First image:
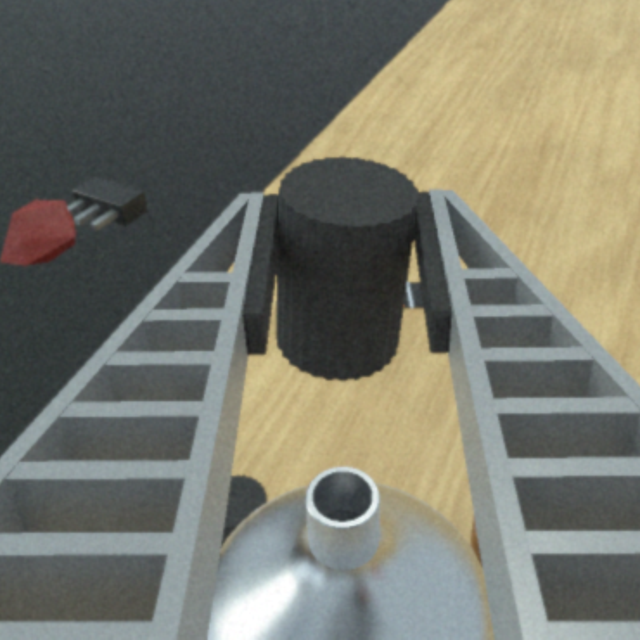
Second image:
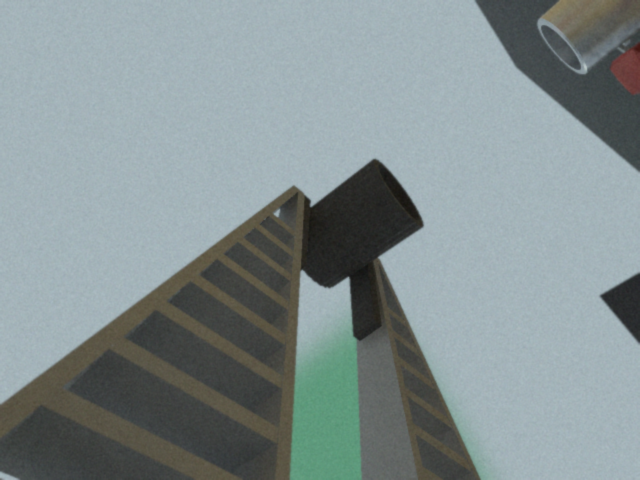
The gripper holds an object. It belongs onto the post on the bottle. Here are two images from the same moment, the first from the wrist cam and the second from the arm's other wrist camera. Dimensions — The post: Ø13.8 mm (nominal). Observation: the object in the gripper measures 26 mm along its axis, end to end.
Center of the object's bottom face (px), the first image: (337, 337)
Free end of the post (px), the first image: (342, 495)
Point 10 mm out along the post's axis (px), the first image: (341, 459)
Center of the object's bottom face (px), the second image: (399, 192)
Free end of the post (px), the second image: (560, 47)
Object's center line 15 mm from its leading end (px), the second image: (346, 229)
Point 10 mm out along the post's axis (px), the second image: (515, 86)
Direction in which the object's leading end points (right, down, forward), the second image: [0.75, -0.55, -0.36]
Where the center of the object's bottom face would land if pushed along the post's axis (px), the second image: (568, 50)
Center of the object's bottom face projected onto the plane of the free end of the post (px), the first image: (342, 510)

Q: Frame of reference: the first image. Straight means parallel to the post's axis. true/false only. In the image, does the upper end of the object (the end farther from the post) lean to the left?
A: false

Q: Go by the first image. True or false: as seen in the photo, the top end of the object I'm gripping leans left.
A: False

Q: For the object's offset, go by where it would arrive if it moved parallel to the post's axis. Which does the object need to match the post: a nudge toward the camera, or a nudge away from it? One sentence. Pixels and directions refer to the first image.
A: It needs a nudge away from the camera.

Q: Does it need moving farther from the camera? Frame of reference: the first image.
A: Yes.
